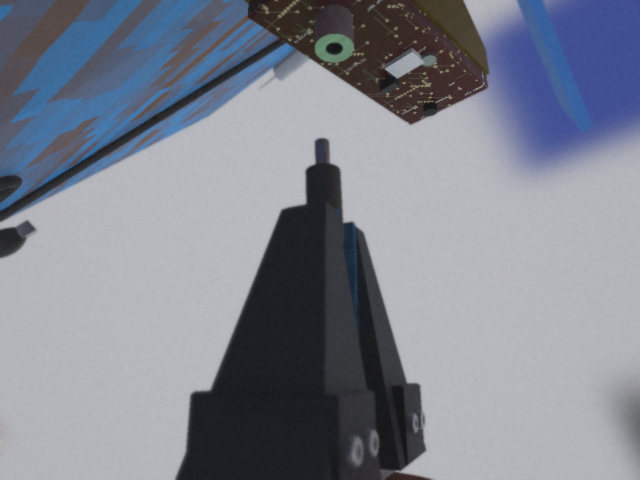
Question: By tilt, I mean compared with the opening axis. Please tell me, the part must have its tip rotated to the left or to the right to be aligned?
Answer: To the right.

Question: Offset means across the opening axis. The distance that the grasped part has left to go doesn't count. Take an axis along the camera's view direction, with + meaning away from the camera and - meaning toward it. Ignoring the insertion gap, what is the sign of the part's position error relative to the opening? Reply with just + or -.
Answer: +

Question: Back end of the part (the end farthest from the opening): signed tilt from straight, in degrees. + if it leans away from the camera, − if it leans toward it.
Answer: -2°

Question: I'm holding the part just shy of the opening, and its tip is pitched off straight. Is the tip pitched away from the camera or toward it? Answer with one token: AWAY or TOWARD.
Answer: AWAY

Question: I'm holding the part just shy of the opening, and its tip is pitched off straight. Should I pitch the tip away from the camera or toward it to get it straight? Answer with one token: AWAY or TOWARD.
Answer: TOWARD

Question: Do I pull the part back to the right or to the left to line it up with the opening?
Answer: right
